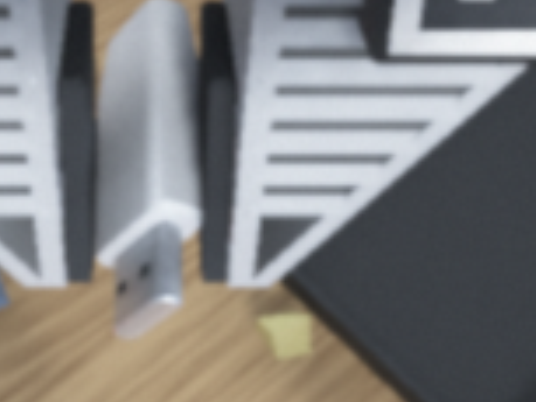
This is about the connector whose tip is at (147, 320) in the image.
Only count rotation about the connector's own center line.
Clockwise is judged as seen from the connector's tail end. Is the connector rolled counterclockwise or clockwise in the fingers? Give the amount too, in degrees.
counterclockwise, 30 degrees

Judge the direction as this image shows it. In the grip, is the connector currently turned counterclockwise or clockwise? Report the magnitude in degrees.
clockwise, 30 degrees

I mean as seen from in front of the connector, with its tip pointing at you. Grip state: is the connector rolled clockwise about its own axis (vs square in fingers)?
yes
